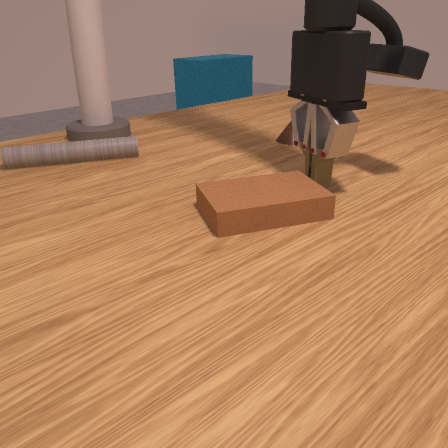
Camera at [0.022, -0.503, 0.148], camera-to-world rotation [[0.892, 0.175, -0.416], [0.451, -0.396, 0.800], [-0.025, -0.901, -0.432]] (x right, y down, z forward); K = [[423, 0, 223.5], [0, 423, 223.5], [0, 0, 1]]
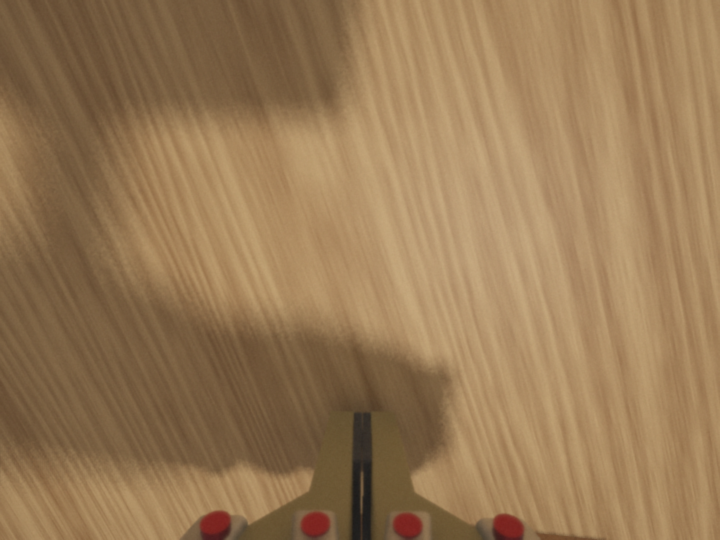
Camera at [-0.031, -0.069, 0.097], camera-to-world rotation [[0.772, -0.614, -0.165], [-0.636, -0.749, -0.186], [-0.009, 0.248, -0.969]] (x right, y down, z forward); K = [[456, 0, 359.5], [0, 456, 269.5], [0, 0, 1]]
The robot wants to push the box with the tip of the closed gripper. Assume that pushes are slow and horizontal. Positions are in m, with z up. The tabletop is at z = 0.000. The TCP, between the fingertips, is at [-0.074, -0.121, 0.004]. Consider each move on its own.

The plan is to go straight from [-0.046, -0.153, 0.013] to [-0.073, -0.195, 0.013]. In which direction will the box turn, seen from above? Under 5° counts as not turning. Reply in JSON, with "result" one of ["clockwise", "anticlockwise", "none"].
{"result": "clockwise"}

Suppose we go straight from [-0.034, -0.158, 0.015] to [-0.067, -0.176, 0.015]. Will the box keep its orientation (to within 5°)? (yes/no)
yes

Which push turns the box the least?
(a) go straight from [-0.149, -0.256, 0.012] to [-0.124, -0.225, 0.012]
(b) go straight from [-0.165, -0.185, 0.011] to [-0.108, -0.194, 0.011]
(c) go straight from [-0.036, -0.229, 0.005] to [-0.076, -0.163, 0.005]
(a)

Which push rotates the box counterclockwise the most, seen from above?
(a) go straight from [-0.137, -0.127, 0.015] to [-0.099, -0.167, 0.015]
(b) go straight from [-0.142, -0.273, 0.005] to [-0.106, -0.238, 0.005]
(b)

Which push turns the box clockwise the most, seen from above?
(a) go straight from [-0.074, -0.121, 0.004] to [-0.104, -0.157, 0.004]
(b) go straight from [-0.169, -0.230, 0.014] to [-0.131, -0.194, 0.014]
(b)
